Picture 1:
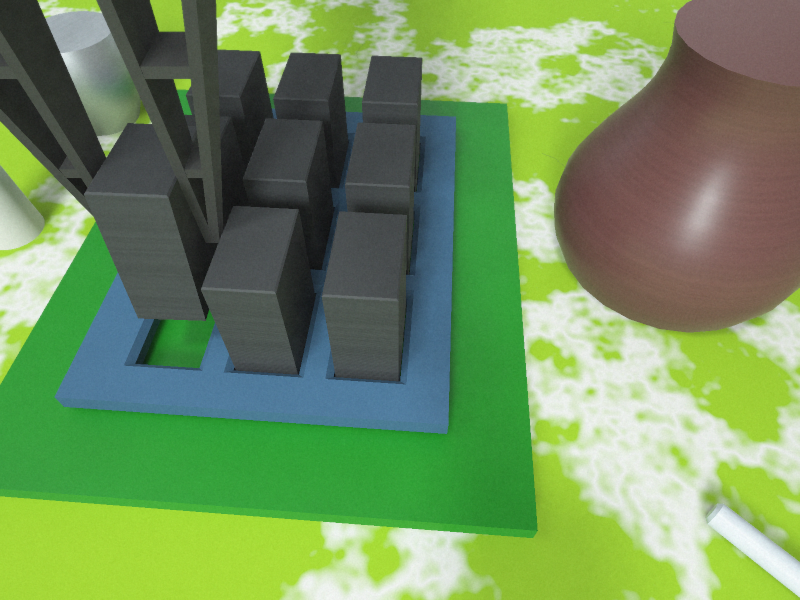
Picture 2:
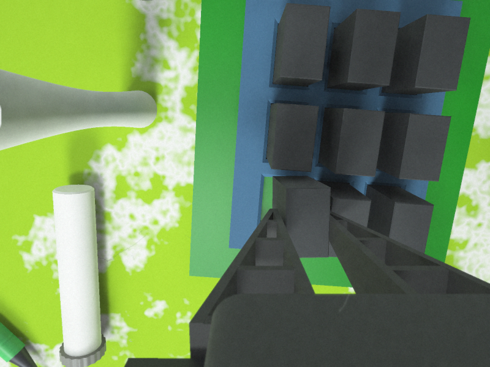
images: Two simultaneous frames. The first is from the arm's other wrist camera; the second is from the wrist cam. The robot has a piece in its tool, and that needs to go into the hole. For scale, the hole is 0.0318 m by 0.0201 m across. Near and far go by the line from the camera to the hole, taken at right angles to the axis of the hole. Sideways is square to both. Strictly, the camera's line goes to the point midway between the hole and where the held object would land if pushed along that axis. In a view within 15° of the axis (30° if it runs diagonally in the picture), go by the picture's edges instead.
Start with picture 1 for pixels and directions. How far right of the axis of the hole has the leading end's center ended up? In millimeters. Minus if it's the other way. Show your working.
Leading end at [186, 282], hole at [181, 320]
Gap along the axis ≈ 13.5 mm
Pushed straight in, it lands at [198, 309]
Its miss has a component of 20.0 px right
Scale that way ≈ 3.29 px/mm
Offset = 20.0 / 3.29 = 6.1 mm
So: 6.1
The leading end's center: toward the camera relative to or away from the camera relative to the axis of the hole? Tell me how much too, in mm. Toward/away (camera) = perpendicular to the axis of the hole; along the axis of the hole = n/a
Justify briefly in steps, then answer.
Picture 1: leading end at [186, 282], hole at [181, 320]
Picture 2: leading end at [289, 203], hole at [279, 204]
Let g be the gap along the axis, d the offset away from picture 1's camera, and s the offset to the right in picture 1
s ≈ 6.1 mm
In picture 1 it looks 9.8 mm out along the axis: 0.66 g + 0.75 d - 0.02 s = 9.8
In picture 2 it looks 1.2 mm out along the axis: 0.28 g - 0.94 d - 0.21 s = 1.2
Solving: g = 13.5 mm, d = 1.4 mm
So: 1.4 mm away
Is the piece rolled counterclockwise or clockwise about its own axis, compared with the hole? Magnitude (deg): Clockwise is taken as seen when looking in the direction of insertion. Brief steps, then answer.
Across its leading end, its midline runs from [155, 281] to [216, 283]
Matched to the hole, that would run from [156, 279] to [215, 285]
So it's rolled about 4° counterclockwise
So: 4° counterclockwise
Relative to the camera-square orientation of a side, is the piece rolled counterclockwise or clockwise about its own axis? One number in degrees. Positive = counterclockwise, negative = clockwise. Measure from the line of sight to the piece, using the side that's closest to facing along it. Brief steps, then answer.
Across its leading end, its midline runs from [155, 281] to [216, 283]
Square to the camera, that would run from [155, 290] to [216, 274]
So it's rolled about 26° clockwise
So: -26
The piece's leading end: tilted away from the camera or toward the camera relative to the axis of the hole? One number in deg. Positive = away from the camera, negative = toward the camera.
-2
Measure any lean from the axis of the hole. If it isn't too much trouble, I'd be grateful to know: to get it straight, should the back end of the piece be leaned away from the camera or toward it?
Toward
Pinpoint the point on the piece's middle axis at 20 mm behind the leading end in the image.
[170, 232]
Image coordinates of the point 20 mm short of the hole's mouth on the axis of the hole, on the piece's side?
[160, 279]
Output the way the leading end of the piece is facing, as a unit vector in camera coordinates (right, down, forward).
[-0.06, 0.67, 0.74]
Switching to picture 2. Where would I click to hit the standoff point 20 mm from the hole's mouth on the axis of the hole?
[282, 214]
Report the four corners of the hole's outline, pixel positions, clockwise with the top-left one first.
[264, 177], [298, 179], [293, 231], [259, 228]
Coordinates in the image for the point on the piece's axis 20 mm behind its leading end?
[296, 211]
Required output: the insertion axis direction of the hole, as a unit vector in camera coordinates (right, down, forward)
[0.01, -0.21, 0.98]
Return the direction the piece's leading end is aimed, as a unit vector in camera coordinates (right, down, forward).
[-0.05, -0.13, 0.99]
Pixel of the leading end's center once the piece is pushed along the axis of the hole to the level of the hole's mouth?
[286, 197]
